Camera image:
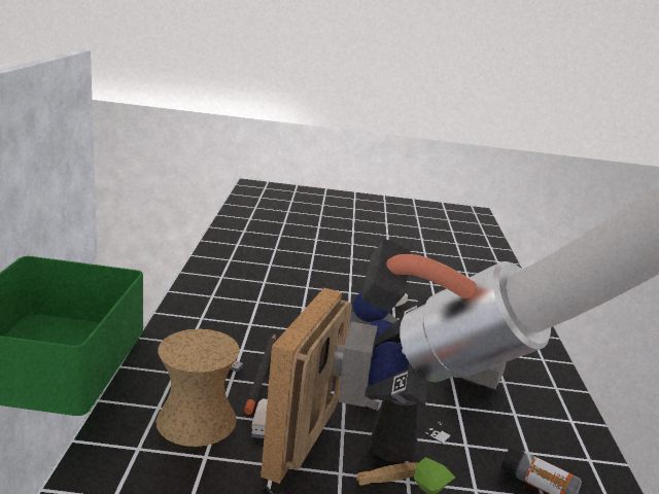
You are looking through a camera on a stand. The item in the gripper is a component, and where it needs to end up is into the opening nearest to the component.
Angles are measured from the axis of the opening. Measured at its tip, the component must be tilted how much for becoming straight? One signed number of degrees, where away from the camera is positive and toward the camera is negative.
+7°
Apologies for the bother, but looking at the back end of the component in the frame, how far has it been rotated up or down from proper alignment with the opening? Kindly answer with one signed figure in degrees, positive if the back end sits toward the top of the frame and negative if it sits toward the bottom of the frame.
+6°
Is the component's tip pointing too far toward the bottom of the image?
Yes
